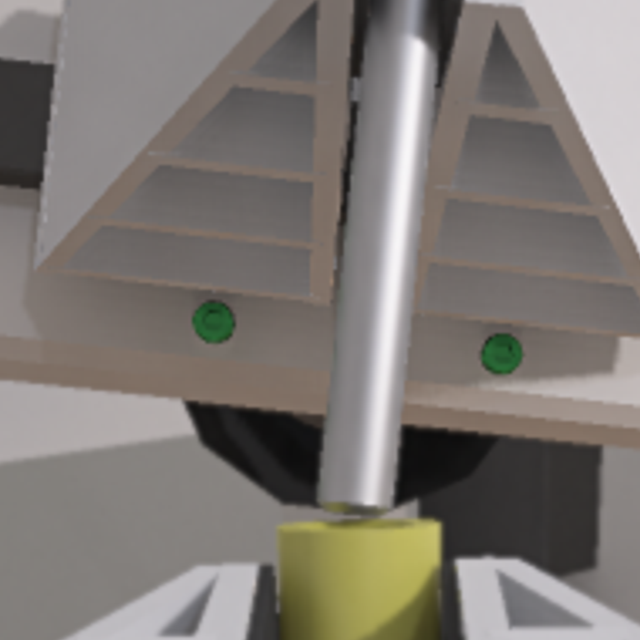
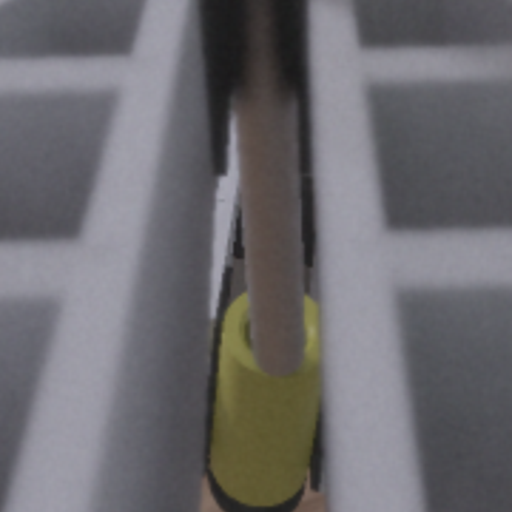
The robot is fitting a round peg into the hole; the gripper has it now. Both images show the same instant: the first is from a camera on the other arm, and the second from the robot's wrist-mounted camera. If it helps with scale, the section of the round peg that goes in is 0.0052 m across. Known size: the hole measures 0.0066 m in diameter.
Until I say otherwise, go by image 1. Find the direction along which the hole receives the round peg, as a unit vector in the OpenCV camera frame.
[0.03, 1.00, 0.09]
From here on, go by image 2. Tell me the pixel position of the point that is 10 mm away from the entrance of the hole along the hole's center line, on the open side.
(286, 255)
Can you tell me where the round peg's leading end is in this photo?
(279, 354)
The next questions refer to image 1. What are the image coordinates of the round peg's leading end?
(353, 514)
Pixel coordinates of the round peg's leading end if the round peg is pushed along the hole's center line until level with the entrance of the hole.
(353, 521)
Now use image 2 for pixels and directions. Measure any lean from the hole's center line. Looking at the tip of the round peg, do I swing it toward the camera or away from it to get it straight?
Toward
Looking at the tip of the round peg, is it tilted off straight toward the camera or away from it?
Away
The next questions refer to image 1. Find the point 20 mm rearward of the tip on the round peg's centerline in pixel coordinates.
(382, 231)
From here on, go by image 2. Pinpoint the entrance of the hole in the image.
(276, 329)
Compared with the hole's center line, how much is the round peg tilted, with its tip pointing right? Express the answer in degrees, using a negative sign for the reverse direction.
6.8
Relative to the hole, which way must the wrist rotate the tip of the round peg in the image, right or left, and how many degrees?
Left, 6.8 degrees
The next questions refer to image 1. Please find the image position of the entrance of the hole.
(357, 524)
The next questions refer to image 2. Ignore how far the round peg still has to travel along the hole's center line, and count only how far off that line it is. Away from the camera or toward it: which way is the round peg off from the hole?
toward
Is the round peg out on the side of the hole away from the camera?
No
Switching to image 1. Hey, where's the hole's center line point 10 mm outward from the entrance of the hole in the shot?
(353, 374)
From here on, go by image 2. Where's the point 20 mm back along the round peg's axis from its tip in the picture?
(271, 214)
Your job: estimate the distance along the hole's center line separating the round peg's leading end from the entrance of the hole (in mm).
0.5
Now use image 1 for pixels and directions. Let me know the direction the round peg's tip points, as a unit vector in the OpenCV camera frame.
[-0.10, 0.99, -0.02]
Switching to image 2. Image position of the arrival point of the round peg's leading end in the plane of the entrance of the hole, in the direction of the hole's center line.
(278, 358)
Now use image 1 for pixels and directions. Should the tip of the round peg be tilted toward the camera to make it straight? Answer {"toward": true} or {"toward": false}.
{"toward": false}
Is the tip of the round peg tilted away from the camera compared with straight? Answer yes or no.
no
